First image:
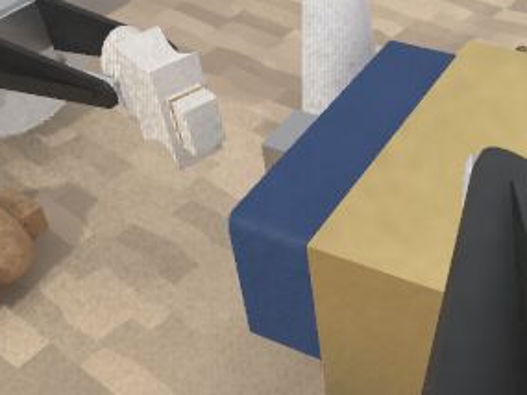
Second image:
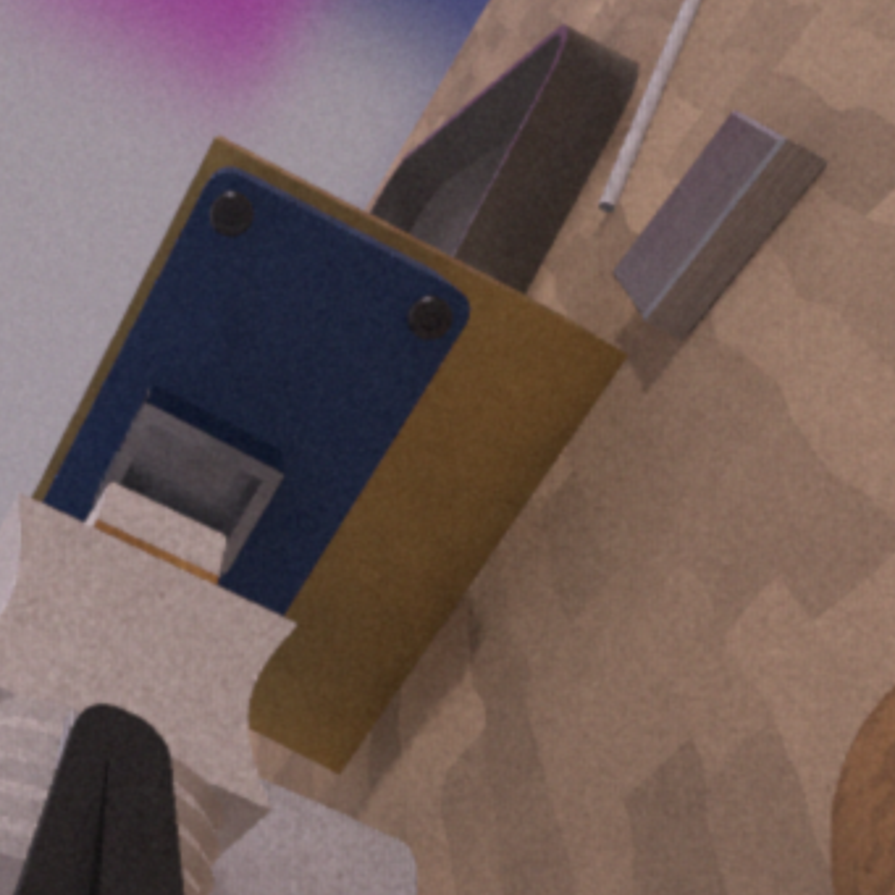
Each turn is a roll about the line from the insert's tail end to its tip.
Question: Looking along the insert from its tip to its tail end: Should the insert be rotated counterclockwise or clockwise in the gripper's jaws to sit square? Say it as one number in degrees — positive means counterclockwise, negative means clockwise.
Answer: 0
